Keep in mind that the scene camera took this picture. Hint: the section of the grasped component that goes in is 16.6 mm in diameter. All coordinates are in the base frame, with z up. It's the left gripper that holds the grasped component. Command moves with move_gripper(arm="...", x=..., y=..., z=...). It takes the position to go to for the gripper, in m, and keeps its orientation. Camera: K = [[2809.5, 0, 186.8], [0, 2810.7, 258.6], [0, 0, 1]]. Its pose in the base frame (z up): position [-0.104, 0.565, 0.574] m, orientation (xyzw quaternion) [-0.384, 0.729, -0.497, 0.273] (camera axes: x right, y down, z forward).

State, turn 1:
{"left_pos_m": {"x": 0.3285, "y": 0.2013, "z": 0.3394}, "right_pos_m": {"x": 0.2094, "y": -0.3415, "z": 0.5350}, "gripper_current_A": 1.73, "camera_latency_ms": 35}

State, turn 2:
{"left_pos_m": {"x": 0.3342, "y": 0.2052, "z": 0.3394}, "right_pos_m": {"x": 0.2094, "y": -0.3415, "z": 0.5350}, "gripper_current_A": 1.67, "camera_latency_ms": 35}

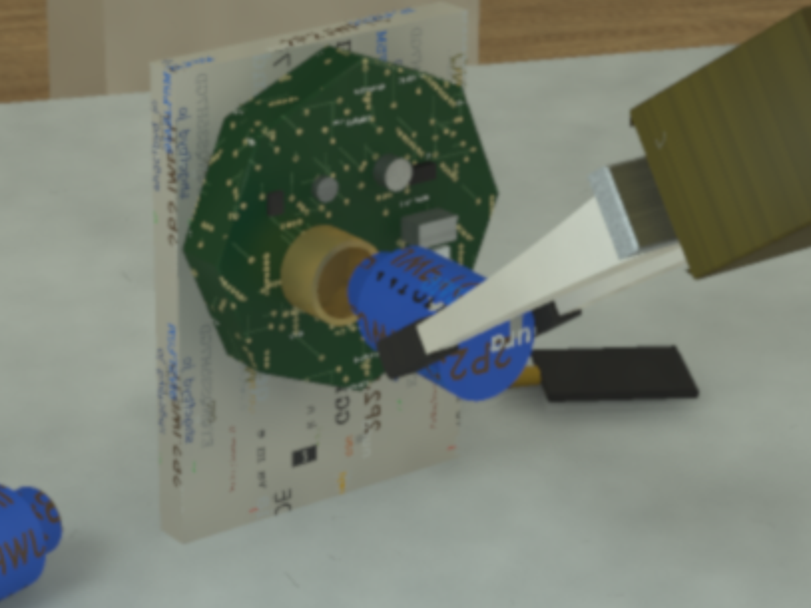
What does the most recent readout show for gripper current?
1.67 A

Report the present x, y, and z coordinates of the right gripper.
{"x": 0.2094, "y": -0.3415, "z": 0.5350}

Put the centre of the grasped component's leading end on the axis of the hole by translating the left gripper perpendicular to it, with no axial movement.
move_gripper(arm="left", x=0.3342, y=0.2101, z=0.3399)
